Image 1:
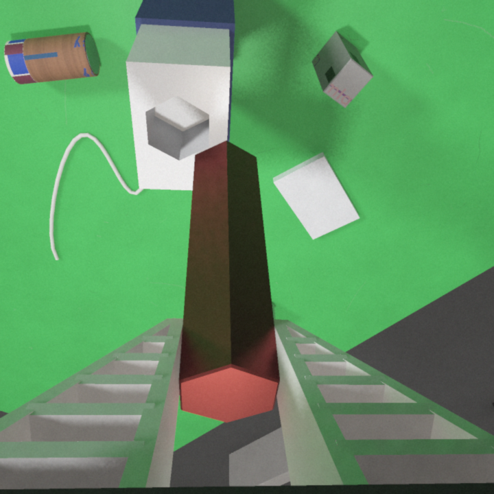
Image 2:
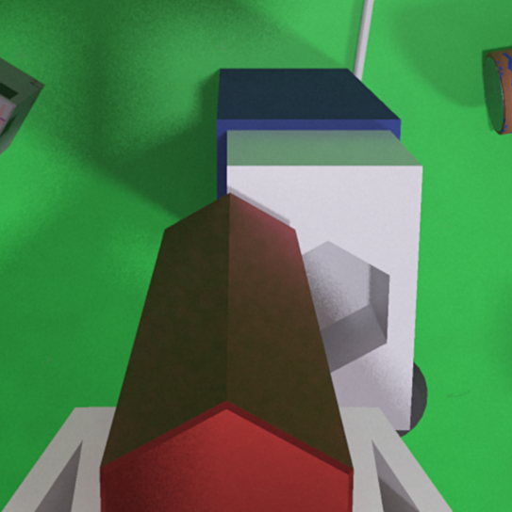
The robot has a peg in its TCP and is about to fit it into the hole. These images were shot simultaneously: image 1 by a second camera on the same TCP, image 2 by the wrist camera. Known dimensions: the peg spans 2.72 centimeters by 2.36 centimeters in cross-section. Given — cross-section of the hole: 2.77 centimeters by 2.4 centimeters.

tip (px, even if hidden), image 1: (225, 170)
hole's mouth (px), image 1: (178, 129)
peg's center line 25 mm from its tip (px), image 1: (225, 210)
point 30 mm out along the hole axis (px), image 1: (171, 172)
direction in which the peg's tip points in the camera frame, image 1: [-0.04, -0.69, 0.73]
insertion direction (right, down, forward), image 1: [-0.04, -0.67, 0.74]
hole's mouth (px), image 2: (326, 309)
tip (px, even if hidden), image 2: (230, 264)
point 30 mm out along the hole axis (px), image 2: (342, 367)
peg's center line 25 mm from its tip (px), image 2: (229, 306)
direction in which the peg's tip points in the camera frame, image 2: [0.01, -0.24, 0.97]
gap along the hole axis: 9.1 mm
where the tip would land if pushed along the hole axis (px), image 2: (229, 251)
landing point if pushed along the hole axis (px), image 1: (225, 157)
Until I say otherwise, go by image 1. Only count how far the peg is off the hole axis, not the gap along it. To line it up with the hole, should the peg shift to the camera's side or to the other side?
the camera's side
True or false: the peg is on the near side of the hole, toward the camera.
False
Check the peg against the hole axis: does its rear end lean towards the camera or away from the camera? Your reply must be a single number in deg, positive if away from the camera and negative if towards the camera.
1
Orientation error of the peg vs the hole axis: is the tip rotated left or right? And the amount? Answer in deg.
0 deg
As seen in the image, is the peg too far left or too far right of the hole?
Too far right
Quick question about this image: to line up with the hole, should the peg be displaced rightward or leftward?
It should be displaced leftward.
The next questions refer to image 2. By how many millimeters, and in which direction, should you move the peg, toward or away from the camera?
14.5 mm away from the camera
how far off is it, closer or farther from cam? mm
closer, 14.5 mm
